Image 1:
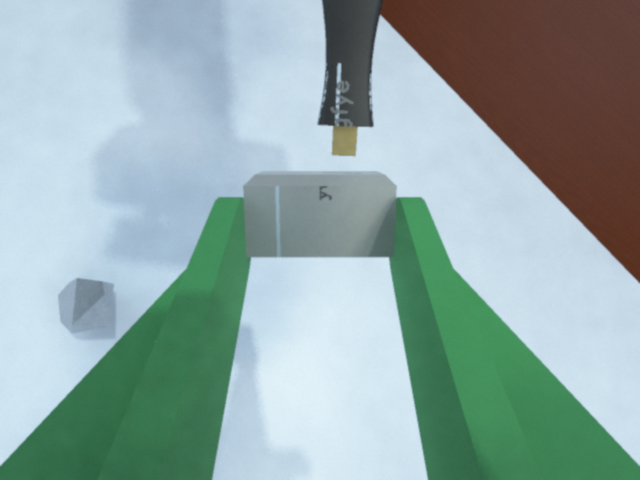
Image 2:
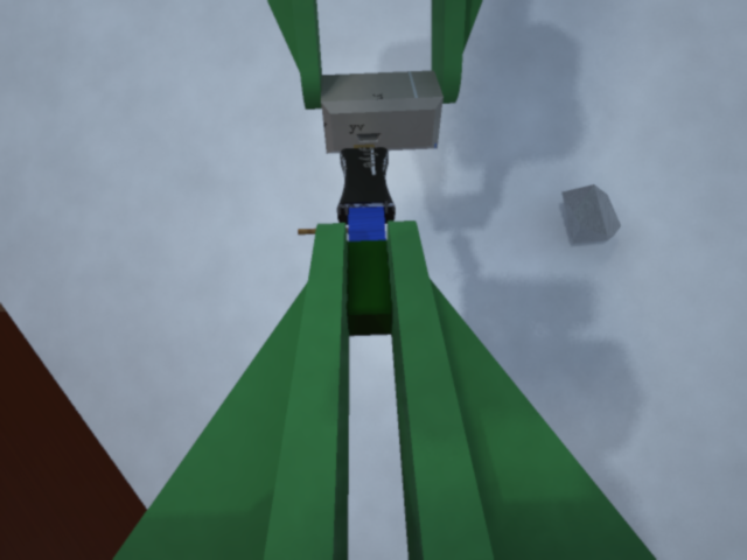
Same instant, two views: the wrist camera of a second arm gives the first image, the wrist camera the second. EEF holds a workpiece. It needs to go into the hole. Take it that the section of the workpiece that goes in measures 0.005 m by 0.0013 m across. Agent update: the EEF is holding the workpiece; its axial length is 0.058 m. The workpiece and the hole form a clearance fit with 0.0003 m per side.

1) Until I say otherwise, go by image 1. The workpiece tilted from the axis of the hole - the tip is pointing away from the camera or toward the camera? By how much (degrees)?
7 degrees away

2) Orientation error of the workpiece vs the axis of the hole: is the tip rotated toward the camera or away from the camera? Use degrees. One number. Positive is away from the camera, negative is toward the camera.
7

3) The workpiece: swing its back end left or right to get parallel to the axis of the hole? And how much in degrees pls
2 degrees left
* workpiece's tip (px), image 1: (343, 155)
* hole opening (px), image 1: (336, 172)
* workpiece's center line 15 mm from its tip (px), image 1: (347, 77)
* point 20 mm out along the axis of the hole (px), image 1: (337, 69)
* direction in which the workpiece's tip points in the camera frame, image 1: [-0.04, 0.94, 0.35]
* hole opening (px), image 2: (368, 137)
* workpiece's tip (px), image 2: (364, 146)
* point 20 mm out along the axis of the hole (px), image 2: (374, 187)
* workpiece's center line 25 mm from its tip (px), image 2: (365, 202)
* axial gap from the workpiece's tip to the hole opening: 3.4 mm
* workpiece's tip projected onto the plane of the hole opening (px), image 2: (363, 139)
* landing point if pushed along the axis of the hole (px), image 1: (343, 172)
